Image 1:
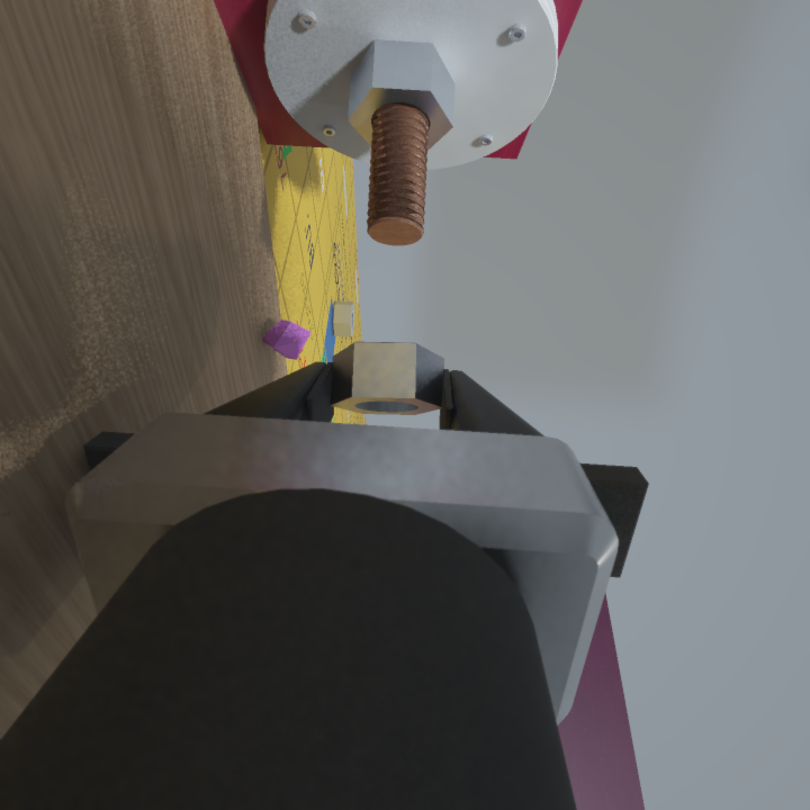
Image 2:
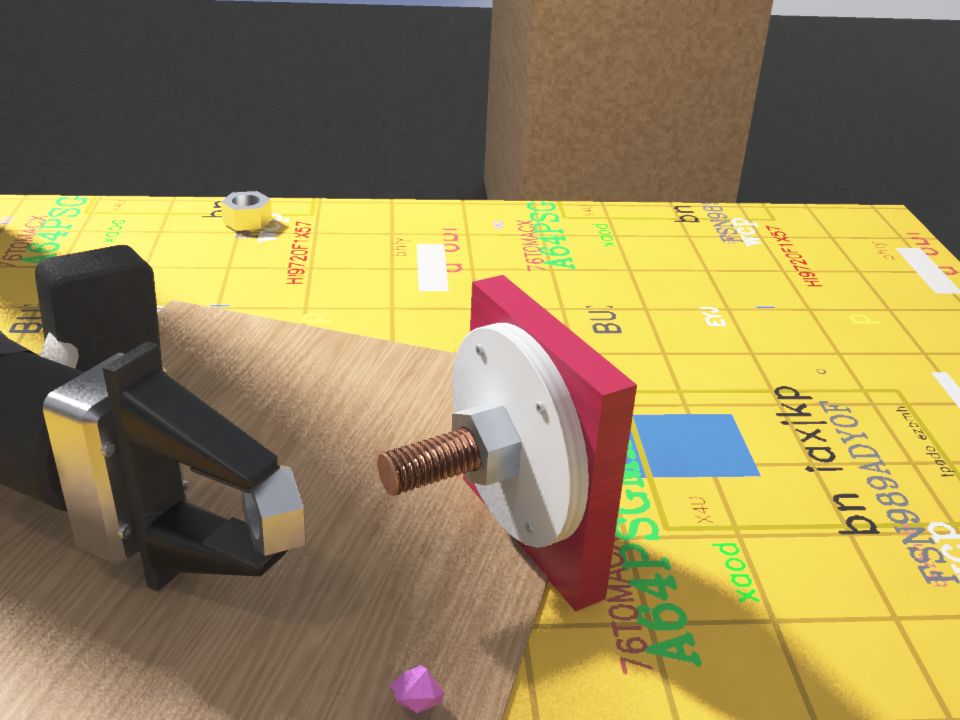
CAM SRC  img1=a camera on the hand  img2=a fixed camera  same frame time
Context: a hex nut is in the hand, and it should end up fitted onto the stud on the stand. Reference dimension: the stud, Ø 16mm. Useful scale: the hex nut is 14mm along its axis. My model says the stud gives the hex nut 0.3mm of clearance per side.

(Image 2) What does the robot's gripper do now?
Swing the hex nut's tail end 3 degrees down in the image, pivoting on its leading end. Then slide it straight on.
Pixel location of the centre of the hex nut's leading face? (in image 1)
(388, 356)
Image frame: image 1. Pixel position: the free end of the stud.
(395, 234)
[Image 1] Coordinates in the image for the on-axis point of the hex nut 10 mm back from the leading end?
(387, 393)
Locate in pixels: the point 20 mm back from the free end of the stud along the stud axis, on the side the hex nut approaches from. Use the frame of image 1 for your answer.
(391, 305)
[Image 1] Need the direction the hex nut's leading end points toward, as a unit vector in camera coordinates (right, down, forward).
[0.02, -0.98, 0.17]
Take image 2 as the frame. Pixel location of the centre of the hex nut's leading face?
(292, 504)
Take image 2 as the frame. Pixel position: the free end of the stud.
(386, 474)
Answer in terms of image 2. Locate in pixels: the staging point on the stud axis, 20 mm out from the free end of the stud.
(332, 491)
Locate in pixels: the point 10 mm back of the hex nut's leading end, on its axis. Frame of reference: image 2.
(262, 511)
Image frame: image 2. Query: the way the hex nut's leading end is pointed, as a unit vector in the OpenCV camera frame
[0.89, -0.19, 0.41]
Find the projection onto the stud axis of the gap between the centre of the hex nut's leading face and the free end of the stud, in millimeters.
33.9
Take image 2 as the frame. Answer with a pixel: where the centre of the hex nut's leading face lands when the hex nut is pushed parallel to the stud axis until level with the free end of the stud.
(386, 474)
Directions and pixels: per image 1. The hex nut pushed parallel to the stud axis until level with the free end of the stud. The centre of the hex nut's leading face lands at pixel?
(394, 234)
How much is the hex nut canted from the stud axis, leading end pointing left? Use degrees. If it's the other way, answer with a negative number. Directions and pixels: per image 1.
1
